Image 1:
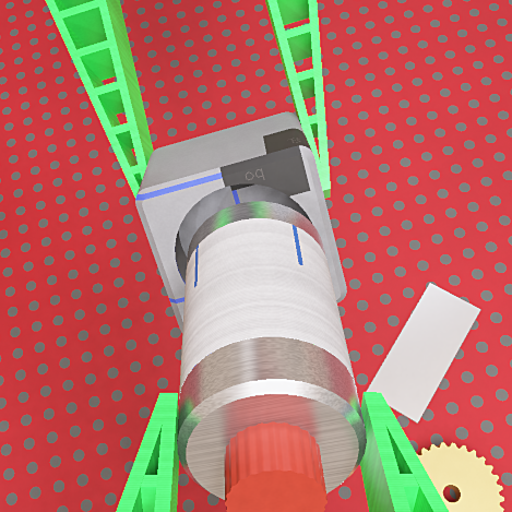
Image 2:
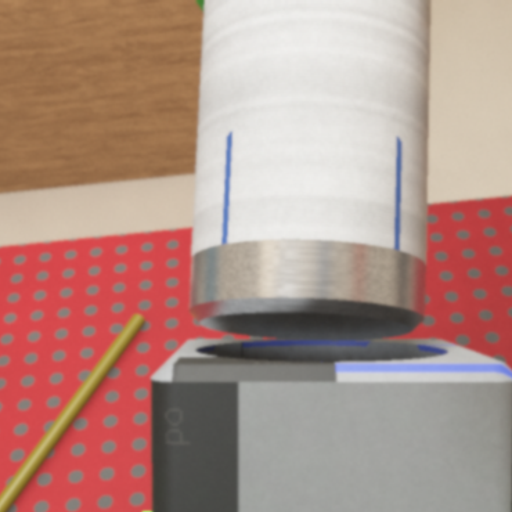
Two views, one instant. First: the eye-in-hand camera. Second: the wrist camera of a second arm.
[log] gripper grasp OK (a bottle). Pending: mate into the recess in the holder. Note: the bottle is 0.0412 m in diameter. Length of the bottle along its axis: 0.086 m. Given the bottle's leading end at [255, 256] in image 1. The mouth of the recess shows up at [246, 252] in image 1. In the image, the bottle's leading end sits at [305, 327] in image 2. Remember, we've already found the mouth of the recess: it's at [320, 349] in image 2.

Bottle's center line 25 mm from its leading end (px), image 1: [259, 309]
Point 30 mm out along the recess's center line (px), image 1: [249, 296]
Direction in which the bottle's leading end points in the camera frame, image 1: [0.00, -0.57, 0.82]
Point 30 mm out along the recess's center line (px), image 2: [321, 176]
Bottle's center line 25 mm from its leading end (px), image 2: [310, 189]
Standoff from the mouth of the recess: 4 mm
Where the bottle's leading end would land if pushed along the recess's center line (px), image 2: [305, 349]
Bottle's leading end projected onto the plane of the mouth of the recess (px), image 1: [254, 251]
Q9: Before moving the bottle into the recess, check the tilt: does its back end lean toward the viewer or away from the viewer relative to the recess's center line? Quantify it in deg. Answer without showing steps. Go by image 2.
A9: 11° away
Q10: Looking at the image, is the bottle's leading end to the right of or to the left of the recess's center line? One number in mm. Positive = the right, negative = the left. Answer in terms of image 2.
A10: -3
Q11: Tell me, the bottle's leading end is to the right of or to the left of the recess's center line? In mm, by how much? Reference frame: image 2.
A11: 3 mm left
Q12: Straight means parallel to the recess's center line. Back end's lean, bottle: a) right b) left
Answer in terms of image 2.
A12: a
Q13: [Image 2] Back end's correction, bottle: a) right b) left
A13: b
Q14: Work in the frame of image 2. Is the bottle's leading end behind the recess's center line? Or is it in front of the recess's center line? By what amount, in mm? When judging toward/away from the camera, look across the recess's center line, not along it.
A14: 0 mm
